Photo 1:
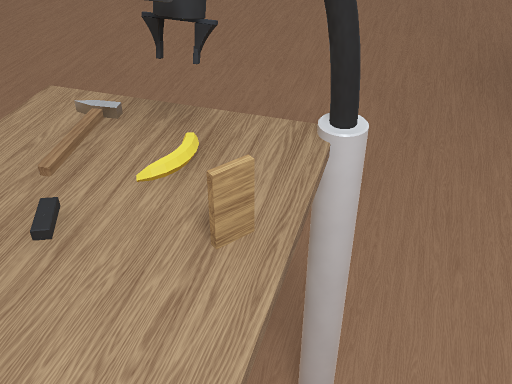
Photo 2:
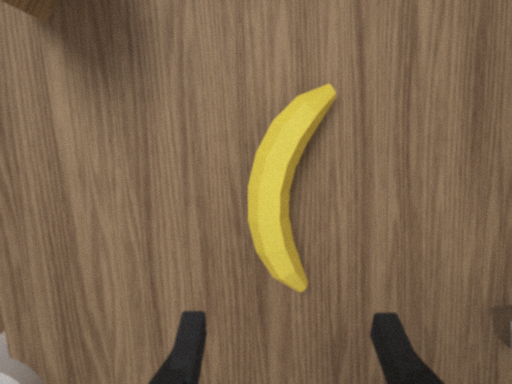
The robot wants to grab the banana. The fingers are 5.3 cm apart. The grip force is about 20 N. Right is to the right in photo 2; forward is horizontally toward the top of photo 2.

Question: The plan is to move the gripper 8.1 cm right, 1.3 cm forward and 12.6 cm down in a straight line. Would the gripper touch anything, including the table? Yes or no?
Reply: No
